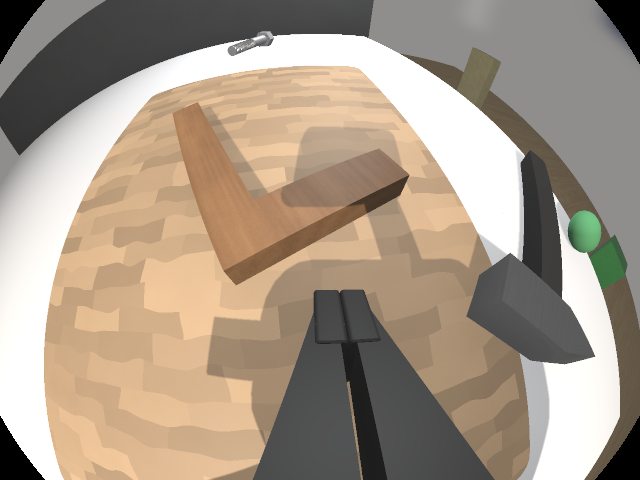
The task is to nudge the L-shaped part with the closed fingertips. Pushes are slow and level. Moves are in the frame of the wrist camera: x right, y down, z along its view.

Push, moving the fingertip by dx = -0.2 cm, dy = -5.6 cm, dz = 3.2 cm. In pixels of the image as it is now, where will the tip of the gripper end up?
[328, 180]

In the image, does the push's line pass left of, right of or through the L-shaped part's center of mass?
Right of it

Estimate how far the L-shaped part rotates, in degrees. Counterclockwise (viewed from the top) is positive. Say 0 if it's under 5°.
15
